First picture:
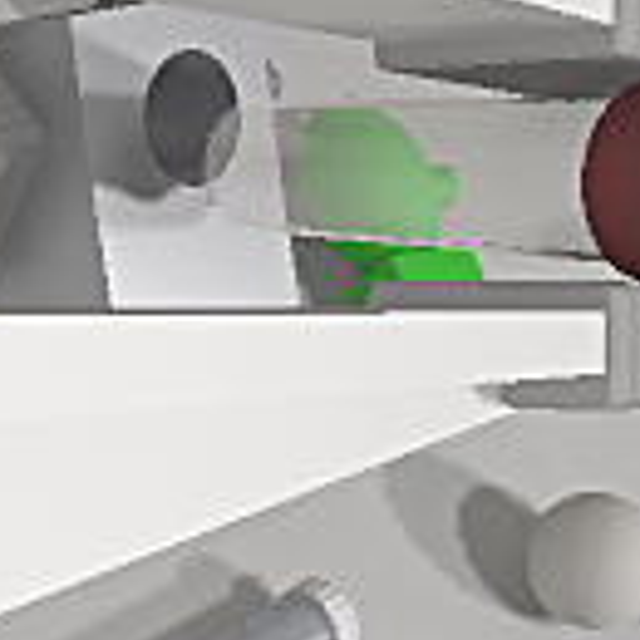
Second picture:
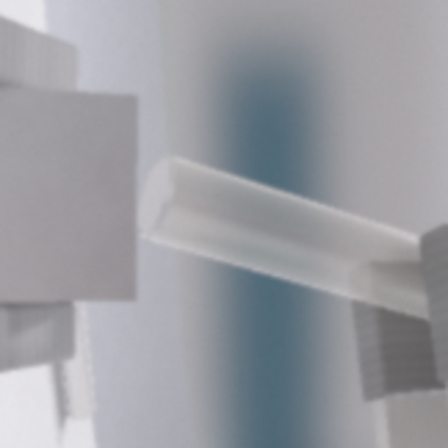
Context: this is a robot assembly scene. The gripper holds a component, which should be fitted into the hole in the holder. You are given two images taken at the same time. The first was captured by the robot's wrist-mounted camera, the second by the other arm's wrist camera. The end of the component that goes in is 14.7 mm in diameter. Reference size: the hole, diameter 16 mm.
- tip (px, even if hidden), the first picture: (254,165)
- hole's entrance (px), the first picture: (193,117)
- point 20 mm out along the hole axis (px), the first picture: (313,109)
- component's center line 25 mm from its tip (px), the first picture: (373,170)
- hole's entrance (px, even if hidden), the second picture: (110,191)
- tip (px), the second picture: (153,195)
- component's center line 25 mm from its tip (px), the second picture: (280,234)
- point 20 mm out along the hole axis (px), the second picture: (224,194)
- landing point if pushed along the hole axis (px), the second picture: (99,194)
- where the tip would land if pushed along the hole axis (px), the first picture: (199,168)

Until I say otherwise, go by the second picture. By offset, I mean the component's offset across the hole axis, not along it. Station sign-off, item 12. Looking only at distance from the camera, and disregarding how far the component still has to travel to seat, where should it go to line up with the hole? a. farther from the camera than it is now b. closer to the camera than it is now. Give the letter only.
b

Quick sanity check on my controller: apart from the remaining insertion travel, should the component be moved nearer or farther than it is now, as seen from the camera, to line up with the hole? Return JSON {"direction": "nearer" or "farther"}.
{"direction": "nearer"}

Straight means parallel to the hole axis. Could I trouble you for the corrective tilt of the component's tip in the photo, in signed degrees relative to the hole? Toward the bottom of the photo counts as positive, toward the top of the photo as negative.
+15°

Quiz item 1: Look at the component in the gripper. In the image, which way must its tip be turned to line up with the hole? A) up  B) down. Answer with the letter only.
B
